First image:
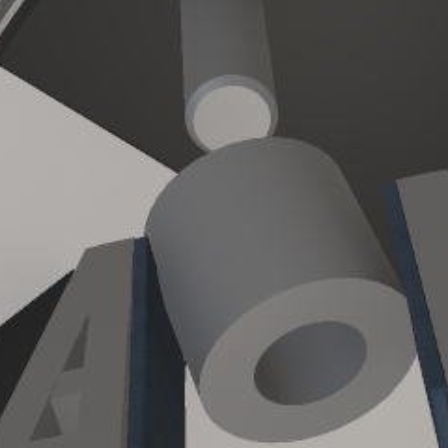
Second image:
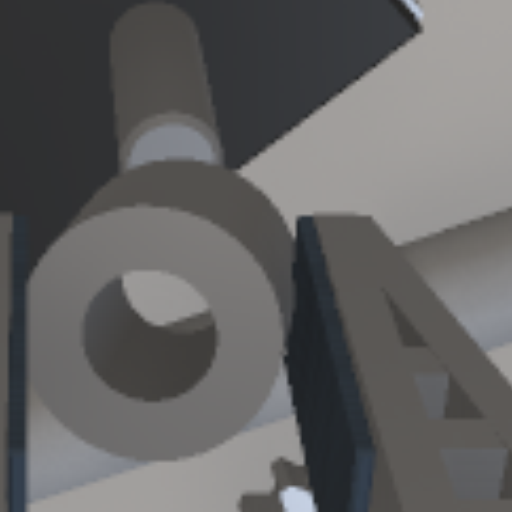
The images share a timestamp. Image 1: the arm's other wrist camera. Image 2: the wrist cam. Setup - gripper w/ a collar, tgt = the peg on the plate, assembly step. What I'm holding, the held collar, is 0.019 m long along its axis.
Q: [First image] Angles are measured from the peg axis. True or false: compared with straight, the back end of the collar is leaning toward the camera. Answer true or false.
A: false
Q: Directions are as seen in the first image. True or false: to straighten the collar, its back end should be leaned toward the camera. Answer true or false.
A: true
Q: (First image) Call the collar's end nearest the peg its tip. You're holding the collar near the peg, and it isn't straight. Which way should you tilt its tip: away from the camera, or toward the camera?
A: away
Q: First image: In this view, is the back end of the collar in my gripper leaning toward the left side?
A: No
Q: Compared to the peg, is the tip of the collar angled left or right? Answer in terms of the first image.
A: Left.
